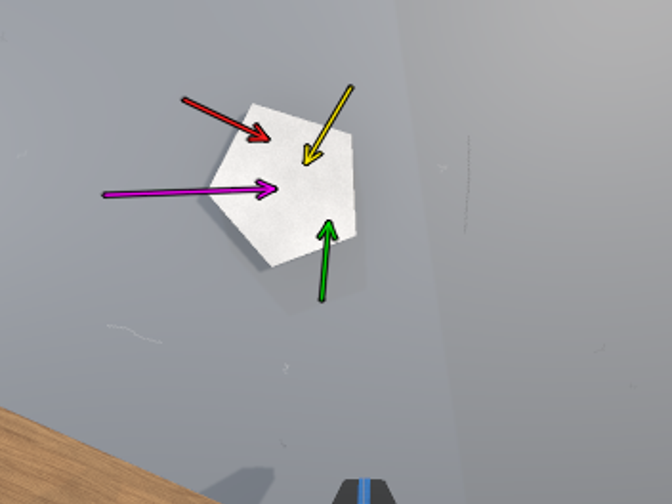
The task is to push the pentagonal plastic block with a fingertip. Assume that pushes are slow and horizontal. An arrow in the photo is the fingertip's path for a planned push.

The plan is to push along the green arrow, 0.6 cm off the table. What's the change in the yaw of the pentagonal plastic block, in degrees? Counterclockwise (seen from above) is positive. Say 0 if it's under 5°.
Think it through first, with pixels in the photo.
The push goes from [321, 299] to [328, 222].
In the photo, it goes mostly up.
The center of mass is at [289, 188].
The push's line passes right of the center of mass.
Pushing up, right of the center of mass, turns it counterclockwise.
Answer: 11
